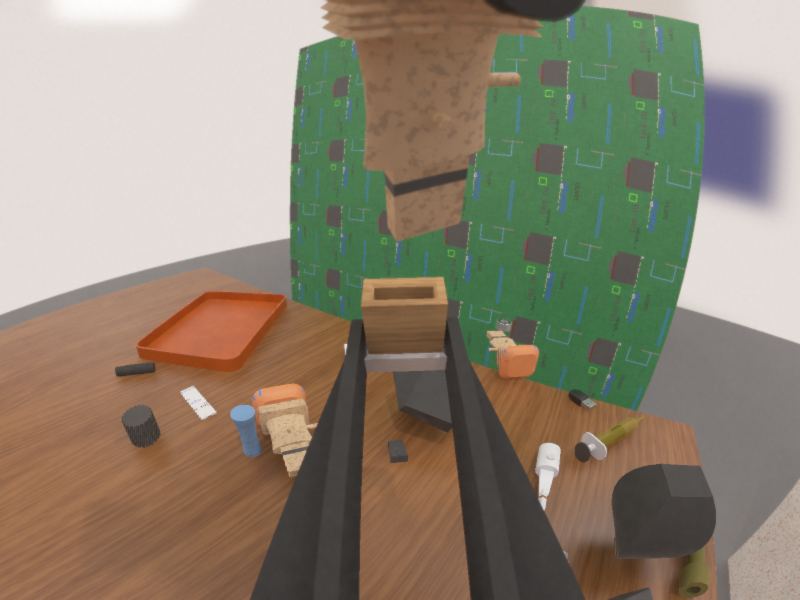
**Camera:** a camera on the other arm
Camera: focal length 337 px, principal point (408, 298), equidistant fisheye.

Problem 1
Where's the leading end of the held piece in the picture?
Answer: (424, 226)
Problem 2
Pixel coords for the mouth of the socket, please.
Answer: (404, 291)
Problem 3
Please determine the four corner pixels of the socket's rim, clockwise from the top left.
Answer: (373, 285), (433, 284), (435, 296), (373, 298)
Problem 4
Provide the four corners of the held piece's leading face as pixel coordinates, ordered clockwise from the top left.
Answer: (389, 229), (449, 212), (458, 223), (397, 241)
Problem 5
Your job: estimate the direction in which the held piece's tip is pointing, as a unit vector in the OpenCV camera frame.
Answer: [0.00, 0.57, 0.82]
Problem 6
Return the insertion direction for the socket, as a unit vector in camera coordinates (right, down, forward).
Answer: [0.01, 0.73, 0.68]
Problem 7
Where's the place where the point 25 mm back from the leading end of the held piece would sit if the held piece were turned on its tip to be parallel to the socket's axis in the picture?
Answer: (426, 141)
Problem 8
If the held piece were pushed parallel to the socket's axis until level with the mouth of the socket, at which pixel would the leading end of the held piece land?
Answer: (422, 291)
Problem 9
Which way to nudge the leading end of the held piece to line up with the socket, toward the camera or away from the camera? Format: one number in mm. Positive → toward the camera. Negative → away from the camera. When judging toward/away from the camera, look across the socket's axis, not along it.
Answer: -0.1
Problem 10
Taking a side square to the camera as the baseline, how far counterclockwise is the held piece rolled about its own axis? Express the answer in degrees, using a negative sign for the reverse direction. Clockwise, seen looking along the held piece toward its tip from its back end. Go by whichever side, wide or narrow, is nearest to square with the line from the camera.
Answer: +27
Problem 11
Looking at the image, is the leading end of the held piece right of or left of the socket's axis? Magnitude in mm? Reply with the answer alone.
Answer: right, 6.1 mm
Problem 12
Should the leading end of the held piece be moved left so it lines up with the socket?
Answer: yes
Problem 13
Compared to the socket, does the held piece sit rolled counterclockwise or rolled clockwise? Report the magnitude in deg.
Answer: counterclockwise, 21 deg
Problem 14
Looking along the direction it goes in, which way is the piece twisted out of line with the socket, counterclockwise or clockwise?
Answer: It's twisted 21° counterclockwise out of line.
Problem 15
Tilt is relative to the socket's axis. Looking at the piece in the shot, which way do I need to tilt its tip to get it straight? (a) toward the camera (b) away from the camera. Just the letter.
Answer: a
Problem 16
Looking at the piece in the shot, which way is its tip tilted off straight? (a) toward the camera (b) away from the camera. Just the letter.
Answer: b
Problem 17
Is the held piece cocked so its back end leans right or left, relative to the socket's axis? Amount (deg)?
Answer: right, 1 deg
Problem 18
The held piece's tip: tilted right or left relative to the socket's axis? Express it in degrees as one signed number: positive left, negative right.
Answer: +1
